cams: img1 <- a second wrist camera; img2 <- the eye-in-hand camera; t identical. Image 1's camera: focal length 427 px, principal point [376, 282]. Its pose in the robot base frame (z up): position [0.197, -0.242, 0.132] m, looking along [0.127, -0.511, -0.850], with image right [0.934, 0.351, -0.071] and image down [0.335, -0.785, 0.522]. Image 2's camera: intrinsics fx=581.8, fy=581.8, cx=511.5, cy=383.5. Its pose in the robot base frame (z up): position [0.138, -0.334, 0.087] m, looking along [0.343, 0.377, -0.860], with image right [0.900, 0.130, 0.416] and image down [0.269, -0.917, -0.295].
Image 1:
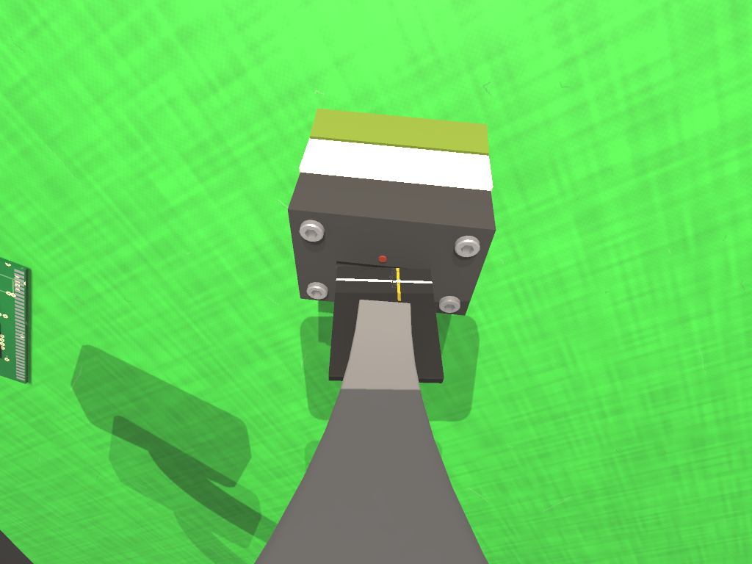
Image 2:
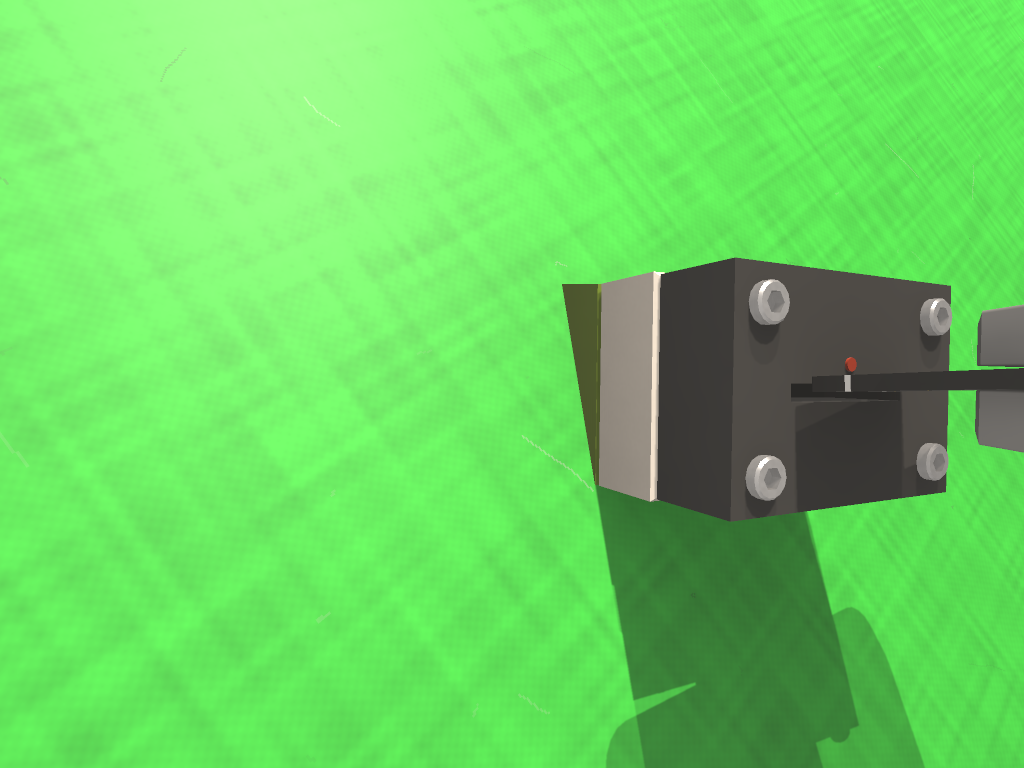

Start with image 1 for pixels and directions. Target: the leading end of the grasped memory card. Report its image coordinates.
[383, 269]
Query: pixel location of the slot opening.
[381, 269]
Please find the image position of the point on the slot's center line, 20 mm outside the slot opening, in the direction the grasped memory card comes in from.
[374, 332]
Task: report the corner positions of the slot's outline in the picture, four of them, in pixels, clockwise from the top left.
[335, 261], [428, 270], [427, 277], [335, 267]
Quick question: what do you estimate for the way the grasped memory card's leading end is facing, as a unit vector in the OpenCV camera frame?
[0.00, -0.74, 0.68]
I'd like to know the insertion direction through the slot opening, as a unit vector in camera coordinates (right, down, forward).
[0.09, -0.76, 0.64]
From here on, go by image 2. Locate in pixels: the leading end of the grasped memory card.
[860, 384]
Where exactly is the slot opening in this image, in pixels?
[848, 392]
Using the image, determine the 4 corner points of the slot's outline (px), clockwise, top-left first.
[791, 383], [900, 383], [899, 400], [790, 402]
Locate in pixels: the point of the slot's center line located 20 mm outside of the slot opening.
[1014, 398]
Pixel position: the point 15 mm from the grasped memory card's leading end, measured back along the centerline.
[985, 381]
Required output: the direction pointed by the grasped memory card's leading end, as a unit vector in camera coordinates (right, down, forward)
[-0.52, 0.03, 0.86]
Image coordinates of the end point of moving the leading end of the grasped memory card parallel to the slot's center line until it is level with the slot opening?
[851, 384]
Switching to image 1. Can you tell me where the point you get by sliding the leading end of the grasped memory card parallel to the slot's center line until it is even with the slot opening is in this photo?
[384, 266]
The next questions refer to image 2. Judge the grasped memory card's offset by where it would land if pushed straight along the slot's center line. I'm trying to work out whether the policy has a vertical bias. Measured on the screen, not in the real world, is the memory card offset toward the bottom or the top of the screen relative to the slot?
Top
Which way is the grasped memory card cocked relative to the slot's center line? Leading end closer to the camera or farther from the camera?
Closer
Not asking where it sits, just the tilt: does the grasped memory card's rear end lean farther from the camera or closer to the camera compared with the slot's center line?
Farther
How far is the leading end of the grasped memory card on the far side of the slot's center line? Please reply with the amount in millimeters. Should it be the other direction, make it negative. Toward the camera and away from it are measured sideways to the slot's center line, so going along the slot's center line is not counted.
0.5
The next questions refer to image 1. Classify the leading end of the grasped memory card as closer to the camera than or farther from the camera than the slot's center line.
Closer
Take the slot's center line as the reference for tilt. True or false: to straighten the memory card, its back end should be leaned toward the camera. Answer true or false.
false
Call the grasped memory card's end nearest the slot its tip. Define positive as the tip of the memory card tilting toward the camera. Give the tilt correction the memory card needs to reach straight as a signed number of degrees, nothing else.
3
